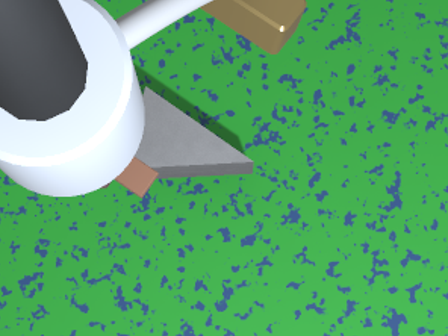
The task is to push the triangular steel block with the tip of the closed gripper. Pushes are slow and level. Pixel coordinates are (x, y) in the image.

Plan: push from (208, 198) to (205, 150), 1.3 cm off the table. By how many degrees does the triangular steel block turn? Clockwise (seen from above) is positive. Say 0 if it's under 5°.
-30
